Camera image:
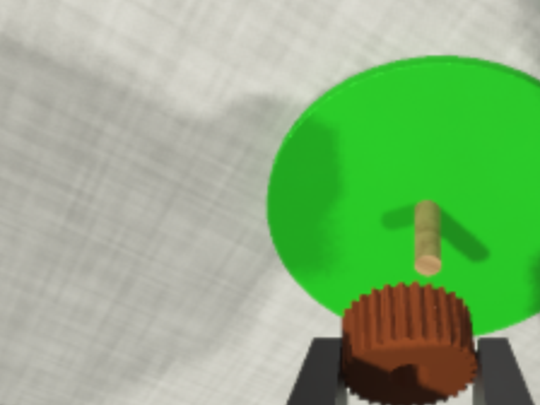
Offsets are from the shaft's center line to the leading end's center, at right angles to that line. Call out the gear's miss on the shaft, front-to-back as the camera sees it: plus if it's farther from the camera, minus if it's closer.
-23.8 mm
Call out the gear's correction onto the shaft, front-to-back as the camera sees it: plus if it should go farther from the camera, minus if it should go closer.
+23.8 mm
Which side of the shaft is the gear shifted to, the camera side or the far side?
The camera side, 23.8 mm.
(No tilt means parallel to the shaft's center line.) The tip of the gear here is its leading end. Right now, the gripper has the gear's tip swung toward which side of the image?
Left
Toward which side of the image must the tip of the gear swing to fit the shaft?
Right
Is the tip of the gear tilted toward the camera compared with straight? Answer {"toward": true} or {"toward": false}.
{"toward": true}
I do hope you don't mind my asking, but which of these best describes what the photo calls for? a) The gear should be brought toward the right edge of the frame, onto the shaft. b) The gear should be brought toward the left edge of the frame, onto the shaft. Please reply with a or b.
a
